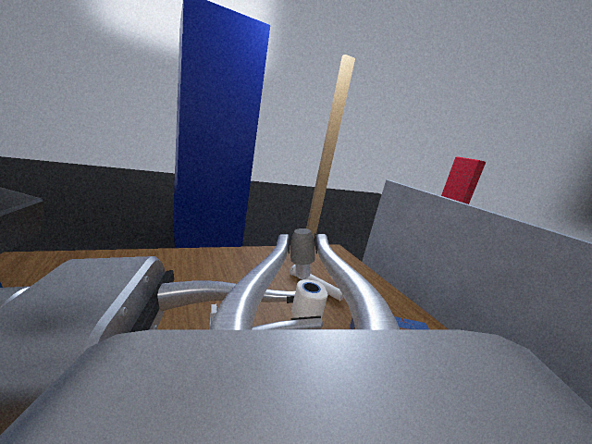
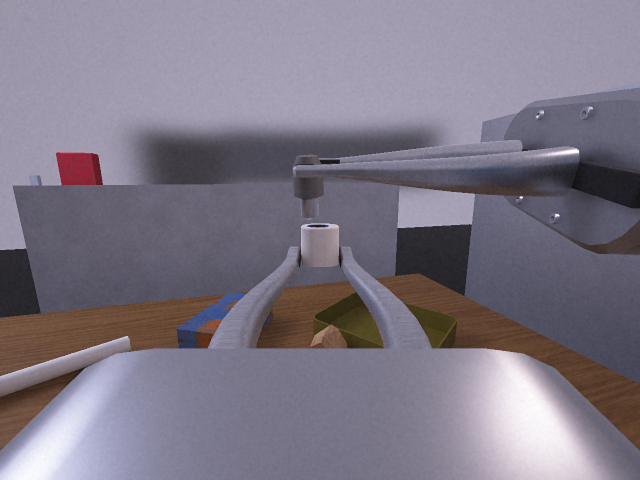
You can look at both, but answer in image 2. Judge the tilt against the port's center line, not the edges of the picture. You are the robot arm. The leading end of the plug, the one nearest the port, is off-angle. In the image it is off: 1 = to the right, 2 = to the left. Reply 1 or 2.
1
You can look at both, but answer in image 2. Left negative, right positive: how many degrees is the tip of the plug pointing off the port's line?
2°
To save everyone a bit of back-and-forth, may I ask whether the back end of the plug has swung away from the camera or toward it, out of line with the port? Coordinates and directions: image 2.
Toward
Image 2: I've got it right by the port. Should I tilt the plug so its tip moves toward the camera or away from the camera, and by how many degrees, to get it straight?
Tip toward the camera, 11°
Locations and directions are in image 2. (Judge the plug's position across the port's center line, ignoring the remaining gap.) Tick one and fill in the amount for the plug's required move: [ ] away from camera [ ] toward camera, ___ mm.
Away from camera, 6.7 mm
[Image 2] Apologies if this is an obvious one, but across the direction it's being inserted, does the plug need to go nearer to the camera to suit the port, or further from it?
further
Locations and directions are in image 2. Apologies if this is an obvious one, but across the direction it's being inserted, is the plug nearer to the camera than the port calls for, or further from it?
nearer
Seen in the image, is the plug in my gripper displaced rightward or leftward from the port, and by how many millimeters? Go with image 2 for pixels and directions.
Leftward, 4.6 mm
